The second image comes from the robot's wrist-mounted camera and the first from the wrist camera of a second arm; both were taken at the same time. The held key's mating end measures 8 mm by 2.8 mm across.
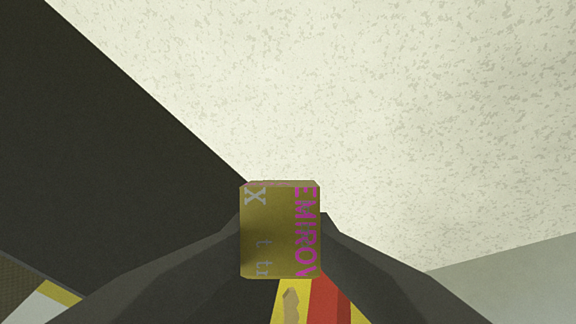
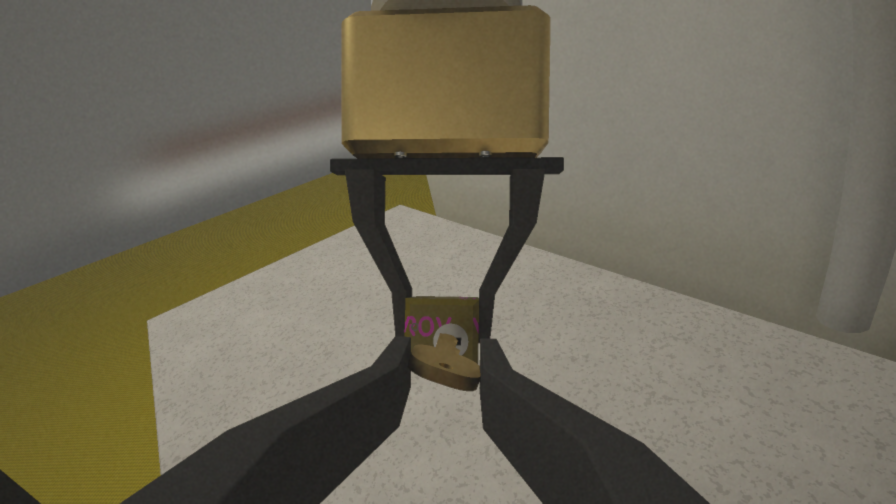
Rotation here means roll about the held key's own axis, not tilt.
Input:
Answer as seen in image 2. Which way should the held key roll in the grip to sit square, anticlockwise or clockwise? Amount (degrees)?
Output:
anticlockwise, 17 degrees
